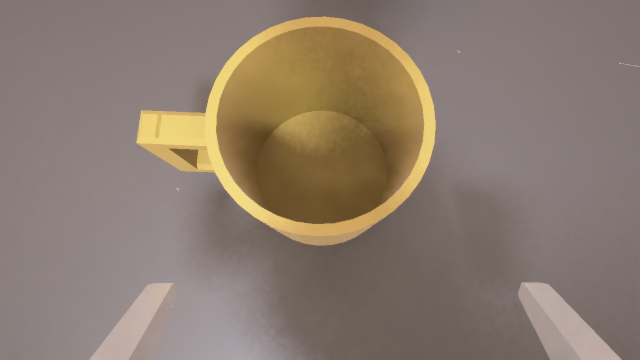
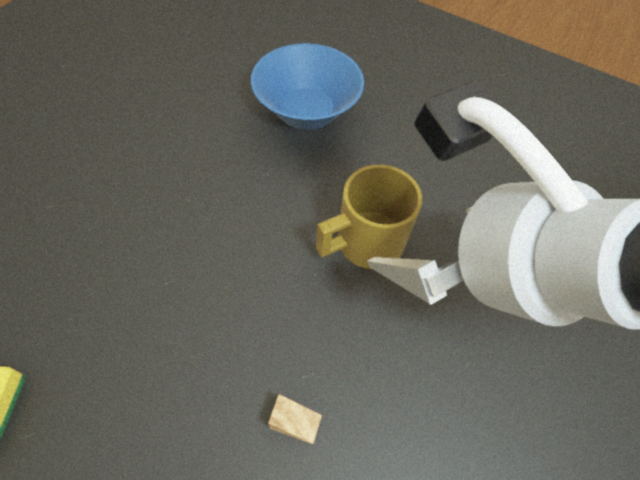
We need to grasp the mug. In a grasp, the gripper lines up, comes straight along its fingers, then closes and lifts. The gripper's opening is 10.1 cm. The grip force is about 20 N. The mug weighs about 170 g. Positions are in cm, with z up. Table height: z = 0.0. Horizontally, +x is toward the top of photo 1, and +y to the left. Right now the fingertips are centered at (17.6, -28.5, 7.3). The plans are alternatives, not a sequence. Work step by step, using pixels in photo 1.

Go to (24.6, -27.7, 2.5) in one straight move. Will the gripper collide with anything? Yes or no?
Path of the gripper's tip: (346, 288) to (320, 117)
Height above the table: 7.3 cm to 2.5 cm
After 5.6 cm, a finger hits the mug at (181, 157).
Answer: Yes

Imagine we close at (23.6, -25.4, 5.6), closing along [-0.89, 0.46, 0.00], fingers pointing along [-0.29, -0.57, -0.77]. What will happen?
Open fingertips: (184, 239) and (318, 7)
Their height above the table: 5.6 cm
Way in: clear.
The fingers overlap it by 1.9 cm from their tips.
Width at the pads: 4.9 cm
Once gripped, the pads press on it head-on.
Weight: about 170 g
Center of mass: (306, 156)
The pads can hold that.
Answer: It's held firmly, and lifts cleanly.

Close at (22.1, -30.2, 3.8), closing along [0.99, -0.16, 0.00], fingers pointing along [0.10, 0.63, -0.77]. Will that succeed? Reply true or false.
Open fingertips: (363, 293) and (396, 52)
Their height above the table: 3.8 cm
Way in: clear.
The fingers overlap it by 1.9 cm from their tips.
They meet a corner or a slope.
That's too steep for friction to hold.
Answer: false

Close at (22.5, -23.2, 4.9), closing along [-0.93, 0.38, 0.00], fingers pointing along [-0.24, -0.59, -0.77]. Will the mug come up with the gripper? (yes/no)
Open fingertips: (139, 275) and (255, 38)
Their height above the table: 4.9 cm
Way in: clear.
The fingers overlap it by 2.3 cm from their tips.
Width at the pads: 1.6 cm
Once gripped, the pads press on it head-on.
Weight: about 170 g
Center of mass: (306, 156)
The pads can hold that.
Answer: yes

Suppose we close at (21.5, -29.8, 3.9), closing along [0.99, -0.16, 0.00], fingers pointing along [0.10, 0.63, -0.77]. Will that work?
Open fingertips: (352, 309) and (387, 63)
Their height above the table: 3.9 cm
Way in: clear.
The fingers overlap it by 2.4 cm from their tips.
They meet a corner or a slope.
That's too steep for friction to hold.
Answer: No.
